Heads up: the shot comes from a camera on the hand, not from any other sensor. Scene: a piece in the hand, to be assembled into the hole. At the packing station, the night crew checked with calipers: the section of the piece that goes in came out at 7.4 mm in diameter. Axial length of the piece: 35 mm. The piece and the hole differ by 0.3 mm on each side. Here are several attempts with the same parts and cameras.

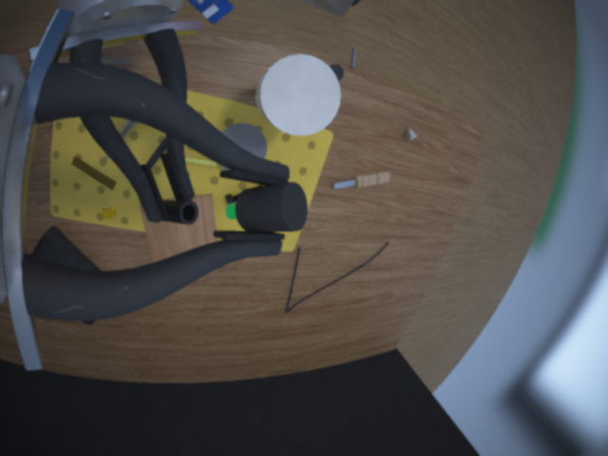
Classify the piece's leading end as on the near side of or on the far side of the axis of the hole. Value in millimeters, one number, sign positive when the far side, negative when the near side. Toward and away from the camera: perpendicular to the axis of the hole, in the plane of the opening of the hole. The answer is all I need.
+6.2
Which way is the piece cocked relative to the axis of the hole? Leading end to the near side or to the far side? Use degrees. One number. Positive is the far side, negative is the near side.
+0.5
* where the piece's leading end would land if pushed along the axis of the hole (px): (199, 209)
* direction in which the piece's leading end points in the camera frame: [-0.86, 0.02, 0.50]

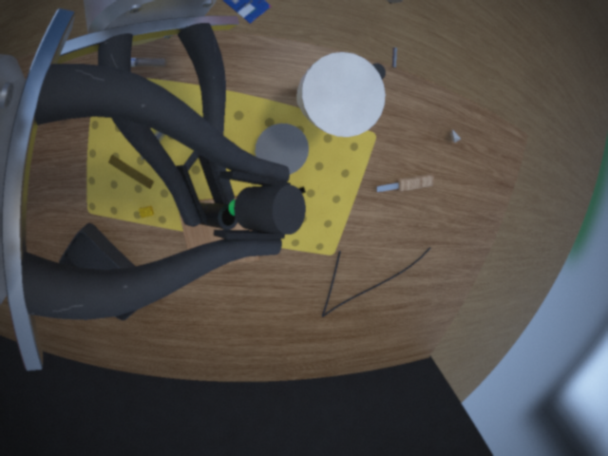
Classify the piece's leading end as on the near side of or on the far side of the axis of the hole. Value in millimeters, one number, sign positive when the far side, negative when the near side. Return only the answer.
+0.8
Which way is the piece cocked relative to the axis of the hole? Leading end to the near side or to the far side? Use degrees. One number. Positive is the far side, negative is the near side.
0.0
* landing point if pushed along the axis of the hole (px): (231, 207)
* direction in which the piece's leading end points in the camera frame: [-0.78, -0.08, 0.62]

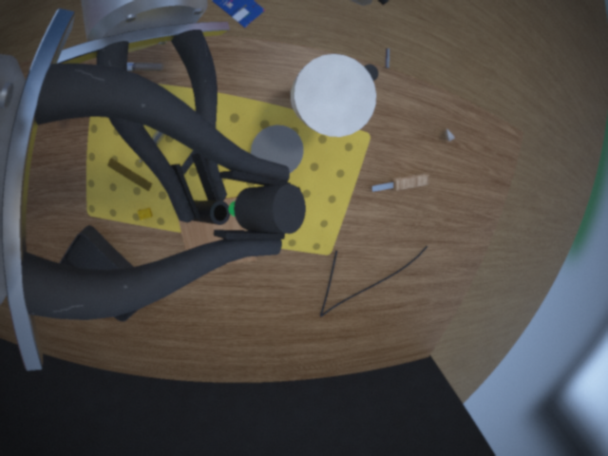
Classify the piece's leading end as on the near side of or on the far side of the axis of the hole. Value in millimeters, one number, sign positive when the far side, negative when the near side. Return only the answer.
+0.5
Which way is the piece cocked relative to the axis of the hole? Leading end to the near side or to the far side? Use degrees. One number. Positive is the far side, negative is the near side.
-0.1
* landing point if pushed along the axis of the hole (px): (221, 208)
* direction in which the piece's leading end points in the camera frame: [-0.78, -0.05, 0.62]

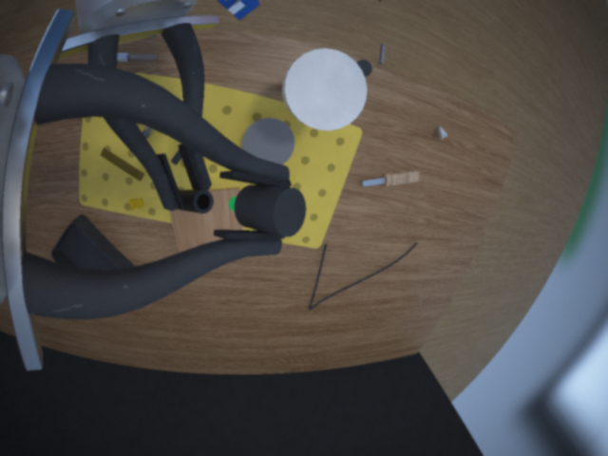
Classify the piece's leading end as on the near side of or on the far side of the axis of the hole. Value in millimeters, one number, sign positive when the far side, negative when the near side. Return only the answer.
+5.0
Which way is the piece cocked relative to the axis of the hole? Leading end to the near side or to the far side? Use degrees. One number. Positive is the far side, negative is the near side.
0.0
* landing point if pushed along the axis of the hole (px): (211, 201)
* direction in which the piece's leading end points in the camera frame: [-0.79, -0.16, 0.59]

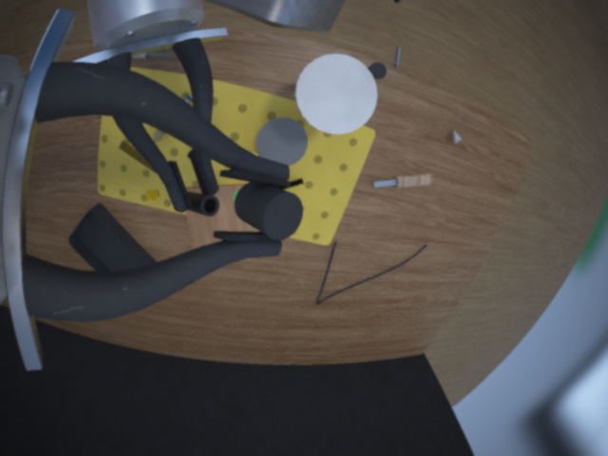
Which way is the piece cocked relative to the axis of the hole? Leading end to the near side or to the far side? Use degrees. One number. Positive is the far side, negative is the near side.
+4.7
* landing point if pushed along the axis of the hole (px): (212, 192)
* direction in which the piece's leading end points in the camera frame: [-0.66, -0.31, 0.69]

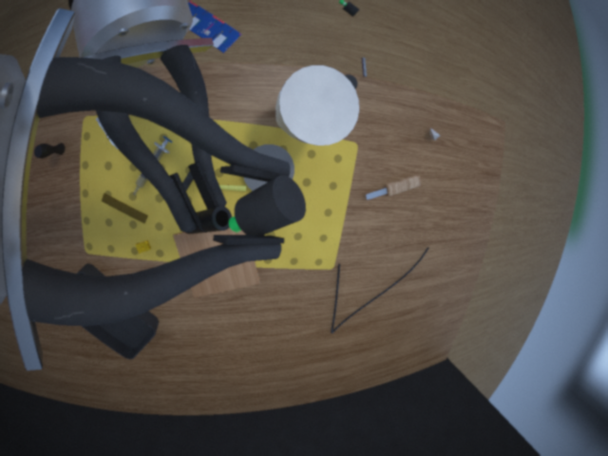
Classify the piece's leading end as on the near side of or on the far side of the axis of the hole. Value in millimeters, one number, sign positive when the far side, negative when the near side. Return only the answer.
-0.6
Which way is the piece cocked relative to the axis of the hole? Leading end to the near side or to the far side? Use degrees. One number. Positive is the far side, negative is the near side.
-2.7
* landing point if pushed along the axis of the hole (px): (222, 226)
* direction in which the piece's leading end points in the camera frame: [-0.77, 0.28, 0.57]

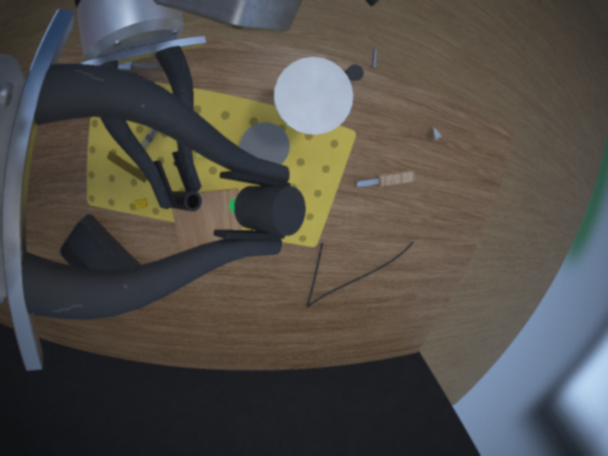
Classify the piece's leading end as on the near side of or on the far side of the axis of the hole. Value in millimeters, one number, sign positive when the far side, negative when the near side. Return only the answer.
0.0
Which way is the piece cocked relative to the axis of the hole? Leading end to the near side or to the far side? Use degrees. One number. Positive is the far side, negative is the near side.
0.0
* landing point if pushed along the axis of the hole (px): (193, 201)
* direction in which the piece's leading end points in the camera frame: [-0.78, -0.12, 0.62]

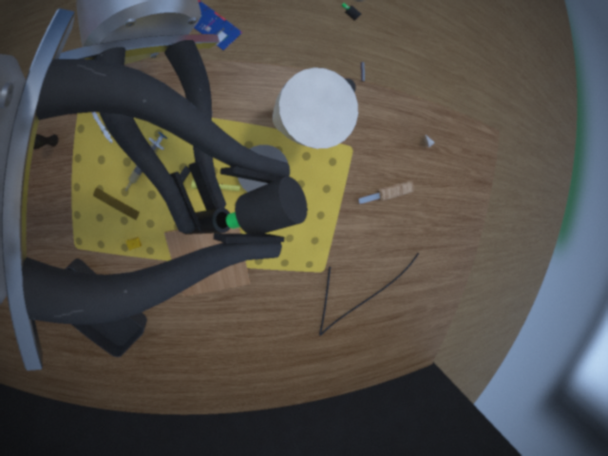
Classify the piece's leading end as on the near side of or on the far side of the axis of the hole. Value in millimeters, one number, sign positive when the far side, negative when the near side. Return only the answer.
-1.2
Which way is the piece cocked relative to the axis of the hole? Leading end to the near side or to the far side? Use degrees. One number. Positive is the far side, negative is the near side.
-4.8
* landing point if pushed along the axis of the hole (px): (220, 222)
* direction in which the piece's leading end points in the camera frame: [-0.84, 0.22, 0.50]
